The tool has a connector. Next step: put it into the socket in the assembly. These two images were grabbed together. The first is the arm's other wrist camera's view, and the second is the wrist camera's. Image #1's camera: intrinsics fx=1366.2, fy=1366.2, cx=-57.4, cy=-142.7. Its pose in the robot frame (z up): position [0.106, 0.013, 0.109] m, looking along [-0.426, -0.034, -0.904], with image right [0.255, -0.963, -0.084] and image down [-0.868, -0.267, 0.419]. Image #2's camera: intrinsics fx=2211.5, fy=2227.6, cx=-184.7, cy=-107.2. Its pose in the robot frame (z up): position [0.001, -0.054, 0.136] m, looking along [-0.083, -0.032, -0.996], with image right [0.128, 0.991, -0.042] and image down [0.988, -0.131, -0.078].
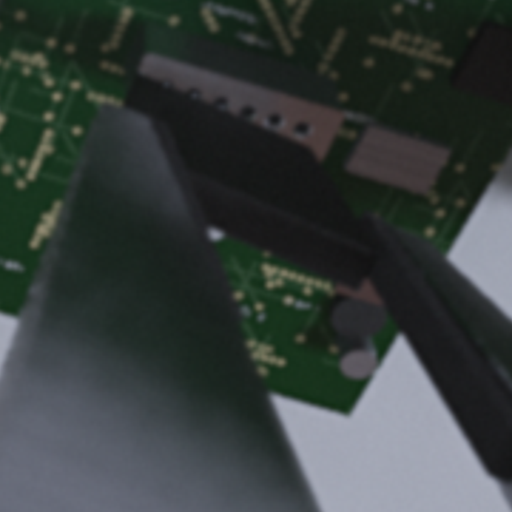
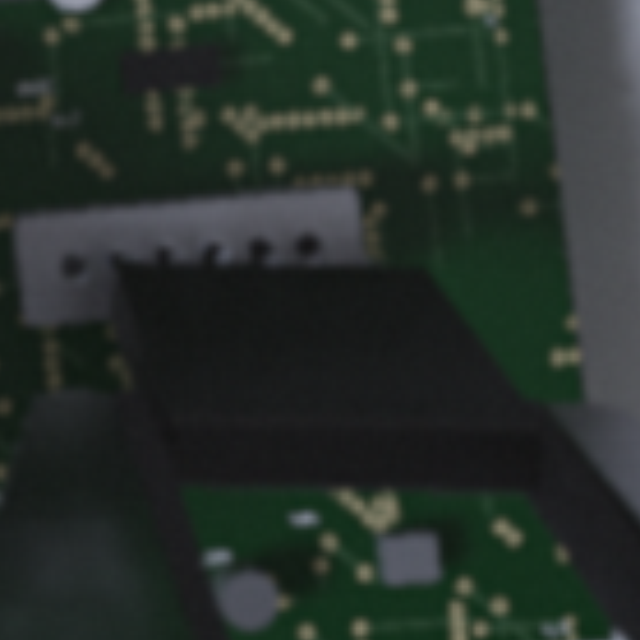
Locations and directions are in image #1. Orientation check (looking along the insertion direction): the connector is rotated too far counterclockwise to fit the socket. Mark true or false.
False
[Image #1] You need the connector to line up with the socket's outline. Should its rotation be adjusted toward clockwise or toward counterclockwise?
It should be adjusted toward counterclockwise.
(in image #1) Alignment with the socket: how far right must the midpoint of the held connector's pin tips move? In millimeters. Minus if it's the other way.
3.3
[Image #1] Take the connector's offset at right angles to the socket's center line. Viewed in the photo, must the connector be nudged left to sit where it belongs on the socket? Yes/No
No
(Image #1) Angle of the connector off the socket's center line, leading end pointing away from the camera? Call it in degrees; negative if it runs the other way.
13
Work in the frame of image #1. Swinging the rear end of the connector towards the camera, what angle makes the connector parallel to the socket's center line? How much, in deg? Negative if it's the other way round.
-13
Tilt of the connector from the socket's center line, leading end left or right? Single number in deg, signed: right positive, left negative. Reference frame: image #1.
-7
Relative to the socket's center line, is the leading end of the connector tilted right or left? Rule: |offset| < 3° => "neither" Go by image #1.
left
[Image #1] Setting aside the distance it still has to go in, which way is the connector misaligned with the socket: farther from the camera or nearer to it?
Nearer
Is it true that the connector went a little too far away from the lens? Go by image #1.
No
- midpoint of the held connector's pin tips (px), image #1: (205, 104)
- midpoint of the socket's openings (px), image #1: (234, 108)
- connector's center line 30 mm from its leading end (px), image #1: (259, 214)
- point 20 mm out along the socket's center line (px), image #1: (254, 217)
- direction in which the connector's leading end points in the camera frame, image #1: [0.01, -0.18, 0.98]
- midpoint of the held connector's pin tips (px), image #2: (250, 260)
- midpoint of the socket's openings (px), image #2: (191, 257)
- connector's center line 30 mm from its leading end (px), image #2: (340, 432)
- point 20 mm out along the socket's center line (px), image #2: (229, 283)
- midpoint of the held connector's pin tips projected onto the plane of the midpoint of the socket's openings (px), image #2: (246, 258)
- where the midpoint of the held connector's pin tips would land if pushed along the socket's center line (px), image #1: (204, 96)
